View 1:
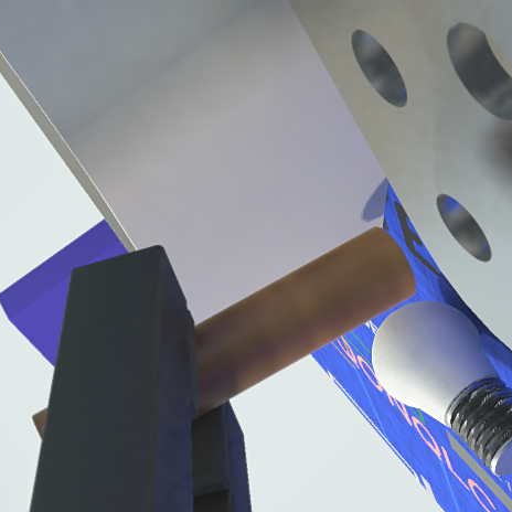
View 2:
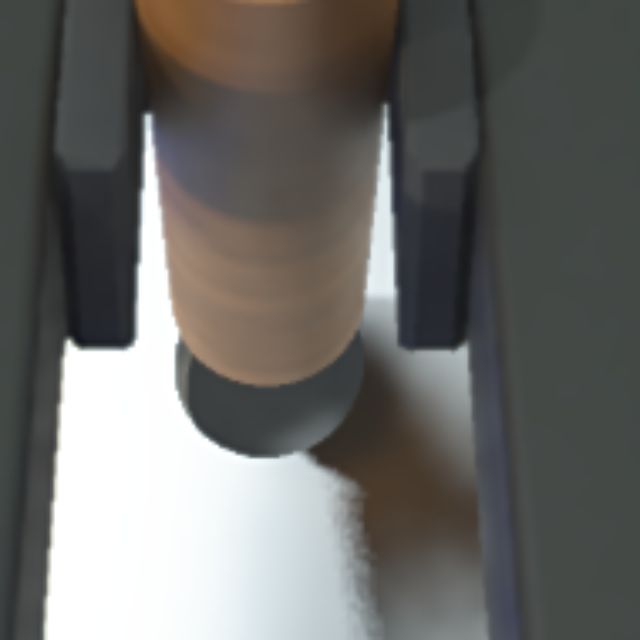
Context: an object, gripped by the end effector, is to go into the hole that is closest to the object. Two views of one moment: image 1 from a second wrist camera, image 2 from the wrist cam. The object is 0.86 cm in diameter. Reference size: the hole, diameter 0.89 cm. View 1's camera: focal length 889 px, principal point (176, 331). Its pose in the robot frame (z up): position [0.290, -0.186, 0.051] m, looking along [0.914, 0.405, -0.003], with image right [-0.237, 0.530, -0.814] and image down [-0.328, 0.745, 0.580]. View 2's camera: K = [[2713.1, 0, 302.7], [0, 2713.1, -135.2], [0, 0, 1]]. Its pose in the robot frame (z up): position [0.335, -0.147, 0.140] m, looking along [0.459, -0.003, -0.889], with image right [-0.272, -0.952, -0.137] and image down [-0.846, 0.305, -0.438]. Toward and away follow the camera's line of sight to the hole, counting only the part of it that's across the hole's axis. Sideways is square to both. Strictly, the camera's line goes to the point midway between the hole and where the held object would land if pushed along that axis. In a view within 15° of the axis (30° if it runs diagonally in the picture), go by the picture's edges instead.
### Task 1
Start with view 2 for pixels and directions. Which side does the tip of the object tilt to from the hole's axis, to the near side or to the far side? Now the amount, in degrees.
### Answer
far side, 4 deg

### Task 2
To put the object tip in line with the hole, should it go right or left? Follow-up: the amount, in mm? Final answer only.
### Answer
left, 1.5 mm

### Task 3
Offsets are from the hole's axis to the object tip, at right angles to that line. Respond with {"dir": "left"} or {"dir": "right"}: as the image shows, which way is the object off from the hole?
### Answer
{"dir": "right"}

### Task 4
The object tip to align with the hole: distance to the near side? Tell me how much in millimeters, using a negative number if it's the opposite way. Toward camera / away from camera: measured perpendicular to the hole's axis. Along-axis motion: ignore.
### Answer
0.2

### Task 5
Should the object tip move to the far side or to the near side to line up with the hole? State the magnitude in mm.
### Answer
near side, 0.2 mm

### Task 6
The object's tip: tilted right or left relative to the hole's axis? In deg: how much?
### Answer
left, 8 deg

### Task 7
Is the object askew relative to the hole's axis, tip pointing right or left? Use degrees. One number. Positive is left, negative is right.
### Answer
8

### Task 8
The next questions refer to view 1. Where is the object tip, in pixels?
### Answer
(392, 261)

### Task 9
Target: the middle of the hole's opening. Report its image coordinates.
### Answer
(463, 228)

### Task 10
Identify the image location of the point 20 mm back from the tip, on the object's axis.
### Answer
(231, 351)

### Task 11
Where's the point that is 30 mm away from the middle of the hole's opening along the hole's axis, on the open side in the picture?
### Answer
(236, 390)

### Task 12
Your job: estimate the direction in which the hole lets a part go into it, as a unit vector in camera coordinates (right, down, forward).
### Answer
[0.81, -0.58, 0.00]

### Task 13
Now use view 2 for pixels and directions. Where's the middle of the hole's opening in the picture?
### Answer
(268, 362)

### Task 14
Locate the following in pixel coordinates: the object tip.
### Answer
(267, 289)

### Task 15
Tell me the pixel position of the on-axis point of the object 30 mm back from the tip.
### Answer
(267, 19)

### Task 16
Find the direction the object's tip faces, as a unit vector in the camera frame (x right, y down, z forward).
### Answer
[-0.01, 0.44, 0.90]

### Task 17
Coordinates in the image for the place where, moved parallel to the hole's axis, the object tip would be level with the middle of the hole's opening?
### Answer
(294, 343)

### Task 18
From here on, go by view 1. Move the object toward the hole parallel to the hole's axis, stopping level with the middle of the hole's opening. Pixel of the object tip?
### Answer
(455, 216)
